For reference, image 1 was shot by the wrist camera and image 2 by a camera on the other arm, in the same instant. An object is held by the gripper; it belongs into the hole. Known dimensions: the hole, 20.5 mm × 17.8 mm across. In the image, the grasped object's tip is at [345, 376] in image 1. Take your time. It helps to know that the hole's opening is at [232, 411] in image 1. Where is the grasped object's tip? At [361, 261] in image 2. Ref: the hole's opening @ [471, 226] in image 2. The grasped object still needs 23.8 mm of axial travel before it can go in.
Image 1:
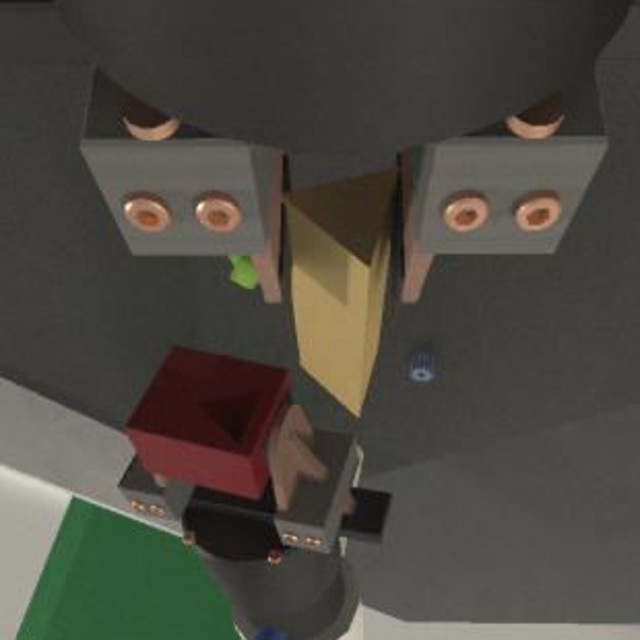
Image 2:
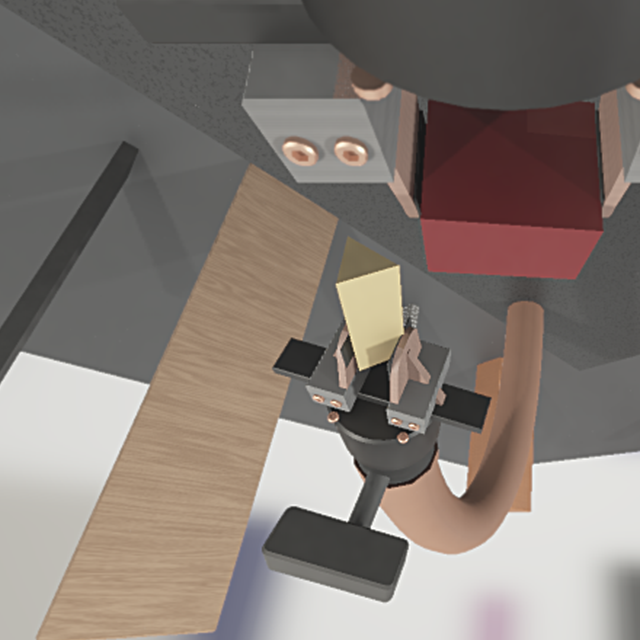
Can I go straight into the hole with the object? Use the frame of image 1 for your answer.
Not yet. Tilt the object's tail end 2 deg to the right and 15 deg away from the viewer, pivoting on its tip. Move the object 31 mm to the left and 13 mm away from the viewer. Then push it straight in.
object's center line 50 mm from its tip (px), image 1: [348, 231]
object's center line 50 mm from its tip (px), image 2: [376, 344]
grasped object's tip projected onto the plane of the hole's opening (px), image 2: [340, 215]
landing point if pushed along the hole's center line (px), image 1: [345, 435]
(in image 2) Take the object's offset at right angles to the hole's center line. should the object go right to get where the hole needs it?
yes
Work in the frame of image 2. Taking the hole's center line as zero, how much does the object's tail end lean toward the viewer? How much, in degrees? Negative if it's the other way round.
+13
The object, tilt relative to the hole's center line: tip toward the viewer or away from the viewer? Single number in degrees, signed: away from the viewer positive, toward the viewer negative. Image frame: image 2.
+13
